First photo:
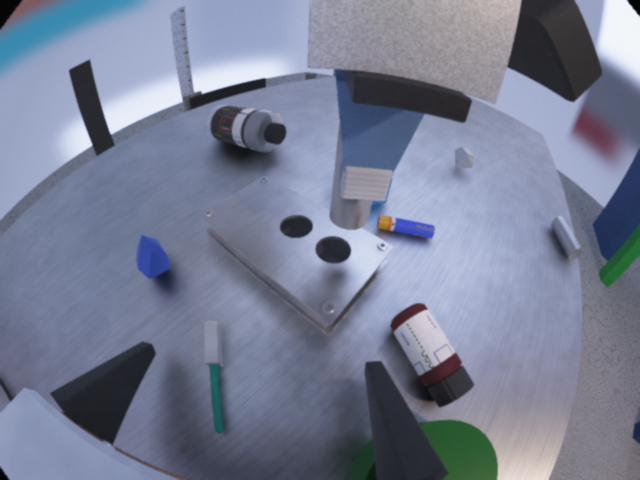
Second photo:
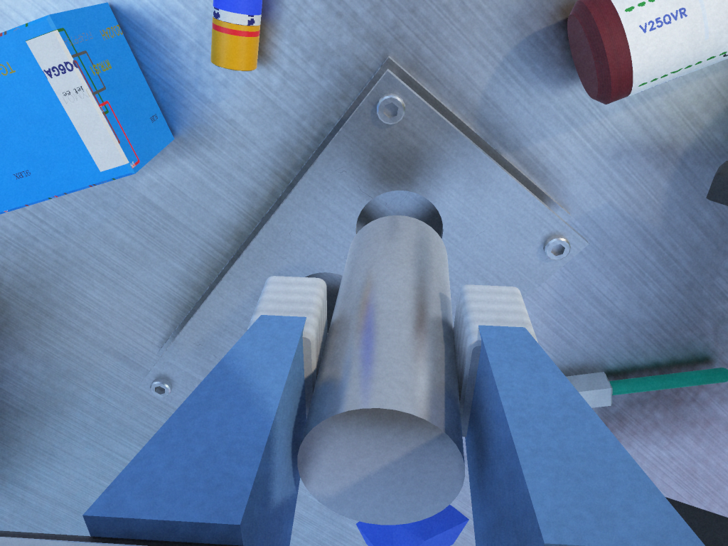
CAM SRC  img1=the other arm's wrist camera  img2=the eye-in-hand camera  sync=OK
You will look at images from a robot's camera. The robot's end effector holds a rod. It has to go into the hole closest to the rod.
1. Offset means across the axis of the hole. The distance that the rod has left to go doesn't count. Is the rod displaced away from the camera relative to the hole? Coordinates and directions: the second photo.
No

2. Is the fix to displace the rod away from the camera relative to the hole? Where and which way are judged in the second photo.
Yes

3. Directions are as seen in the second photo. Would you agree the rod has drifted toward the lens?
Yes

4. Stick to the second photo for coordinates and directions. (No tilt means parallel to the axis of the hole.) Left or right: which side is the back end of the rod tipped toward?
Left

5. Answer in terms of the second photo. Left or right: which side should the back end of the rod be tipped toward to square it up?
Right
